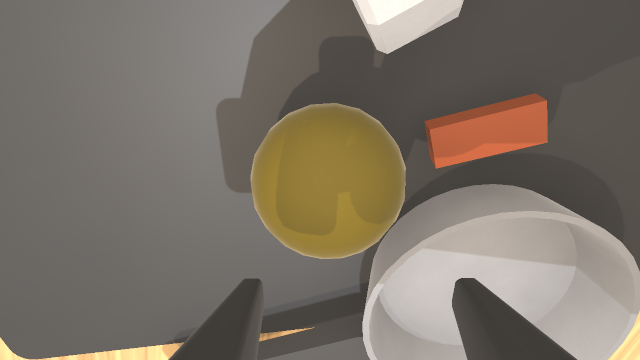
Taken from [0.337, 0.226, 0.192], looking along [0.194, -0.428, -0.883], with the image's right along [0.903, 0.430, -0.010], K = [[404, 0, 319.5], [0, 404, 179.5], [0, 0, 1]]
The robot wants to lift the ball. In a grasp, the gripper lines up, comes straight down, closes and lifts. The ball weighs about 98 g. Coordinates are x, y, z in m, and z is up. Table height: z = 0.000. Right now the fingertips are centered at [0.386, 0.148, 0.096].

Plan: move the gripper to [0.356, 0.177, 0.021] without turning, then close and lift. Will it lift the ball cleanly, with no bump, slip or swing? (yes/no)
no

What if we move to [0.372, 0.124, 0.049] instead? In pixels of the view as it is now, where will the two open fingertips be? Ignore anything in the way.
[227, 242] and [364, 241]

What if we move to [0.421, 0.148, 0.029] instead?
[349, 216] and [475, 216]
